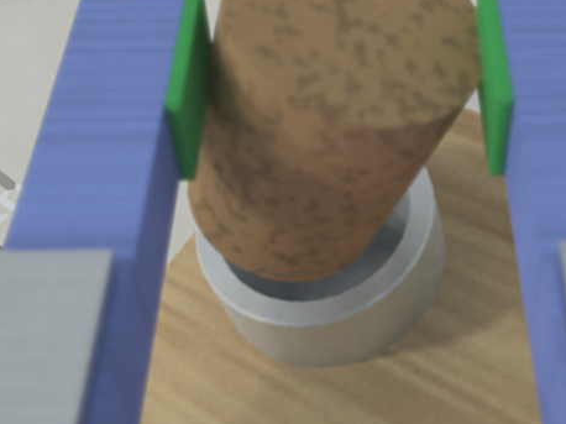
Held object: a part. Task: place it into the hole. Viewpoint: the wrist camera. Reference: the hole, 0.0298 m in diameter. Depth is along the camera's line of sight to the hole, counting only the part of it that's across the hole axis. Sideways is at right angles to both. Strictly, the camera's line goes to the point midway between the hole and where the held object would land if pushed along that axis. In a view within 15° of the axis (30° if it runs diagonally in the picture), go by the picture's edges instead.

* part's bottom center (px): (284,194)
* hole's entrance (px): (312,211)
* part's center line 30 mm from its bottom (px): (343,52)
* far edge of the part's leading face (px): (259,117)
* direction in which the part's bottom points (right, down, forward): [-0.29, 0.65, 0.70]
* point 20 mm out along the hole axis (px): (280,132)
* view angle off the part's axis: 36 deg
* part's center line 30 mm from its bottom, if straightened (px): (220,50)
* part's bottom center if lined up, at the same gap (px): (290,156)
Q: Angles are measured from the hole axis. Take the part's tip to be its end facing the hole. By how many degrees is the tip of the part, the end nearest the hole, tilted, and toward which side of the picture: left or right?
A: 25° to the left
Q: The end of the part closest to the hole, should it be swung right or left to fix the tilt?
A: It should be swung right.
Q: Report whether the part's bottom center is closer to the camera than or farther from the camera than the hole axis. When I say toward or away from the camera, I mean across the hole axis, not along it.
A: closer
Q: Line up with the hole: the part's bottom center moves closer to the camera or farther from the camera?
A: farther
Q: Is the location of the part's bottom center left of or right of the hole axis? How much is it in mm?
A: left, 3 mm
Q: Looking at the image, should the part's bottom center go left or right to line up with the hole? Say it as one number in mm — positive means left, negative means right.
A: -3
